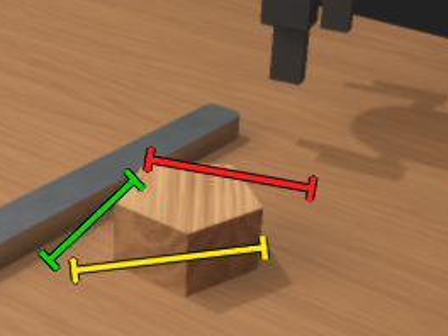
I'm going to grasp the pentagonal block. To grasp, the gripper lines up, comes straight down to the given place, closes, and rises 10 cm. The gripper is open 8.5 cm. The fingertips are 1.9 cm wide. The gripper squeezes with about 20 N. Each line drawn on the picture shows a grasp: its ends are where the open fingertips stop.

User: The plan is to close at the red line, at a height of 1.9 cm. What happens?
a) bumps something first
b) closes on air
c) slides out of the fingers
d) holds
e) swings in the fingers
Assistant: b
